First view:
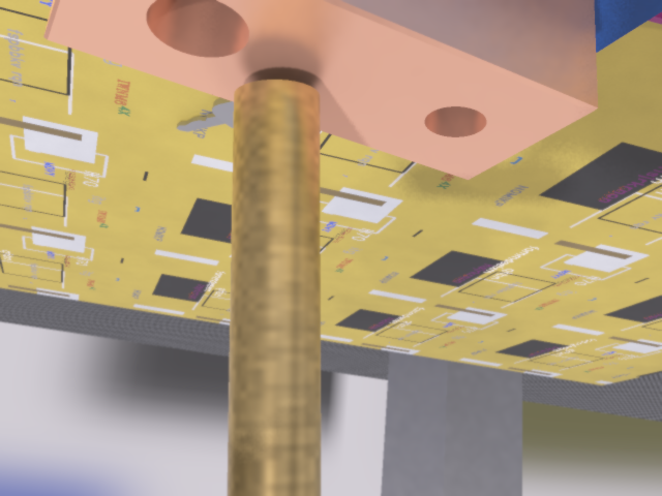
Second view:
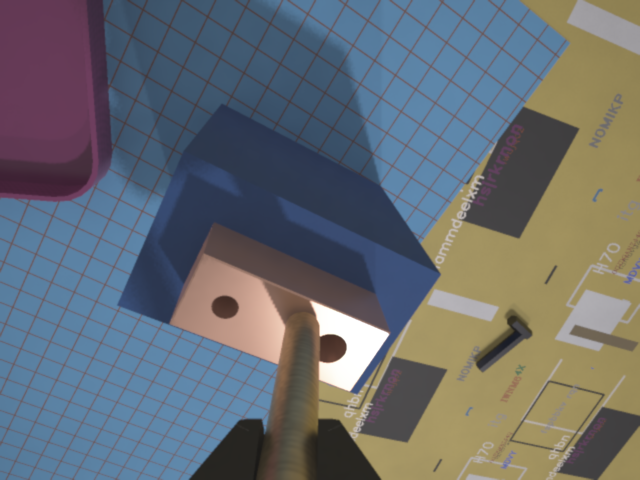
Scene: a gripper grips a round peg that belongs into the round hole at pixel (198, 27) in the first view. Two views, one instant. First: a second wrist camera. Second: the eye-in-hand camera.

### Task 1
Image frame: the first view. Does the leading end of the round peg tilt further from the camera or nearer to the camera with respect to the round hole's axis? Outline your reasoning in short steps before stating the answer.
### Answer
If it were straight, the round peg would be seen about 59° from end-on
It's seen about 69° from end-on
Its tail end leans 69 - 59 = 10° further from the camera, so its leading end points nearer to the camera
=> nearer
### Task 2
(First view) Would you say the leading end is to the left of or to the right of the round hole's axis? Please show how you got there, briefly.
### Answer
Leading end at (277, 96), round hole at (198, 27)
Gap along the axis ≈ 2.2 mm
Pushed straight in, it lands at (279, 80)
Its miss has a component of 87.5 px to the right
Scale that way ≈ 8.81 px/mm
Offset = 87.5 / 8.81 = 9.9 mm
=> right
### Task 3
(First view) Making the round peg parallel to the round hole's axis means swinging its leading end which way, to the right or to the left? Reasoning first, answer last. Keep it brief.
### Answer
Leading end at (277, 96)
30 mm back along its center line: (275, 348)
If it were straight, that would be at (246, 341)
The difference has a component of 33.2 px to the right
At about 9.13 px/mm, that's 33.2 / 9.13 = 3.6 mm
Its tail end leans asin(3.6 / 30) = 7° that way, so its leading end points to the left
=> right
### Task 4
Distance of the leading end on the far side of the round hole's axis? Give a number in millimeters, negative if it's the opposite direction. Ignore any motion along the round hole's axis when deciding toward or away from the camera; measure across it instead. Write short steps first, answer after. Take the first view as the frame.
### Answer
The first view: leading end at (277, 96), round hole at (198, 27)
The second view: leading end at (302, 328), round hole at (329, 348)
Let g be the gap along the axis, d the offset away from the first view's camera, and s the offset to the right in the first view
s ≈ 9.9 mm
In the first view it looks 5.7 mm out along the axis: 0.83 g + 0.56 d - 0.04 s = 5.7
In the second view it looks -7.1 mm out along the axis: 0.6 g - 0.75 d - 0.27 s = -7.1
Solving: g = 2.2 mm, d = 7.6 mm
=> +7.6
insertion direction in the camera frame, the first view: [0.09, -0.94, 0.34]
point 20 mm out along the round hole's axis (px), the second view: (336, 393)
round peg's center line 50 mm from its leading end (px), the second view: (291, 437)
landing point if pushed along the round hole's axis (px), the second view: (302, 323)
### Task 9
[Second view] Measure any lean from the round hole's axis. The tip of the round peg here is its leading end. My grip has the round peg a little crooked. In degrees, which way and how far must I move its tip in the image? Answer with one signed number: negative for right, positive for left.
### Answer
4°
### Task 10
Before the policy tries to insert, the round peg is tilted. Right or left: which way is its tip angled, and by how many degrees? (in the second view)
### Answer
Right, 4 degrees
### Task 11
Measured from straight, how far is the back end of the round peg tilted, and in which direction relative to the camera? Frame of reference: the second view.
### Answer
11°, toward the camera
